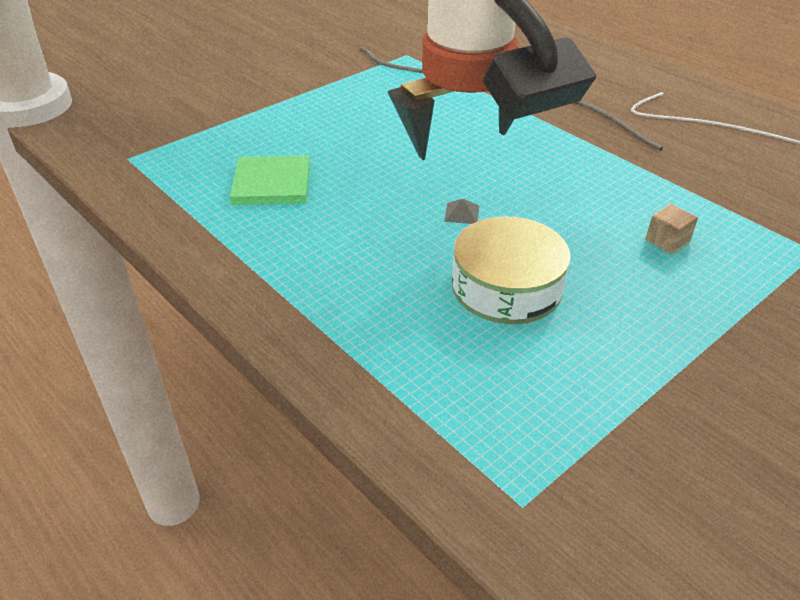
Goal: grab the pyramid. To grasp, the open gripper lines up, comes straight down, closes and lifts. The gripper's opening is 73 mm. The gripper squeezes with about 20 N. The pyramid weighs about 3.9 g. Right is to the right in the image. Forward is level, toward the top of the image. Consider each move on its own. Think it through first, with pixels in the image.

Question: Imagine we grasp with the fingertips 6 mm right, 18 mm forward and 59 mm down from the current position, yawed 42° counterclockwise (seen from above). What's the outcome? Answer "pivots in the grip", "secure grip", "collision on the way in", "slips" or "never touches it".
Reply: Open fingertips: (453, 220) and (474, 173)
Their height above the table: 17 mm
Way in: clear.
Between the pads: nothing. They close 2 mm short of it.
Answer: never touches it

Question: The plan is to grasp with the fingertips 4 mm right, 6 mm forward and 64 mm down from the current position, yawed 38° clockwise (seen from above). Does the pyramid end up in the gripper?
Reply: Open fingertips: (419, 206) and (505, 213)
Their height above the table: 12 mm
Way in: clear.
Between the pads: nothing. They close 5 mm to the side of it.
Answer: No
